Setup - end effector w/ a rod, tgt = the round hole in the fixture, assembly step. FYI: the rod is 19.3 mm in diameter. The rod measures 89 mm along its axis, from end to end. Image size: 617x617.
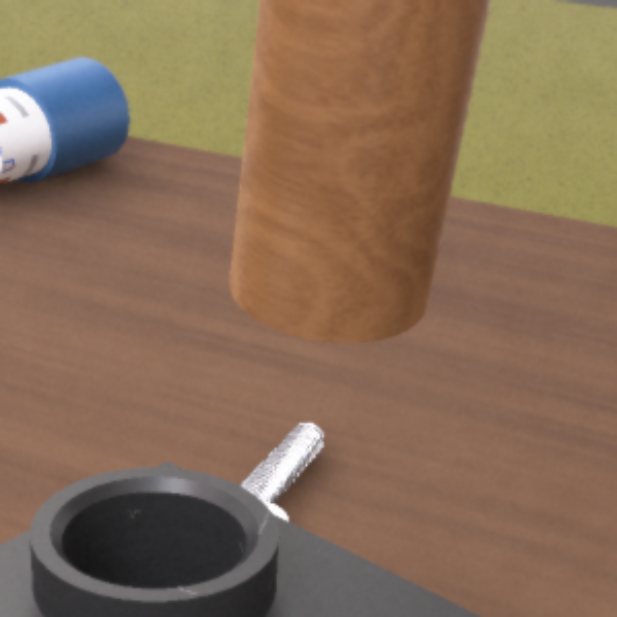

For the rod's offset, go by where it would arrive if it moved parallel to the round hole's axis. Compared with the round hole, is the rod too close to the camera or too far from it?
Too far

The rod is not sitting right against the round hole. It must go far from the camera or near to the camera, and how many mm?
Near to the camera, by 4.7 mm.

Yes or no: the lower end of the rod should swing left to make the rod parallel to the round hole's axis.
No

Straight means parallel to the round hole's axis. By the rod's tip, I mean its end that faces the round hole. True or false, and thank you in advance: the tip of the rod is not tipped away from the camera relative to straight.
False

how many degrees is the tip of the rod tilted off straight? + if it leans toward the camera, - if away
-7°

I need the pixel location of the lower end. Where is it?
(328, 290)

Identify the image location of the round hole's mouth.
(154, 529)

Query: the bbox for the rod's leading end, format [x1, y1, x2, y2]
[230, 242, 427, 343]

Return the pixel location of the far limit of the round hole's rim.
(159, 482)

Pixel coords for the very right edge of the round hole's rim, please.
(247, 533)

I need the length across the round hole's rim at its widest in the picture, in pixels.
185 px

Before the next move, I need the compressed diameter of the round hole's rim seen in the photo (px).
99 px

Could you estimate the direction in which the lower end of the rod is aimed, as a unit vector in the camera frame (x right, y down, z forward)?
[-0.04, 0.76, 0.65]

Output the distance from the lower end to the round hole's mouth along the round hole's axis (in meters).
0.0254 m

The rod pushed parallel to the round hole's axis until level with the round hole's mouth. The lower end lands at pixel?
(311, 512)

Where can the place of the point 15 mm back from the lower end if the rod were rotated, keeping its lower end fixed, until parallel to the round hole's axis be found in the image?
(339, 138)
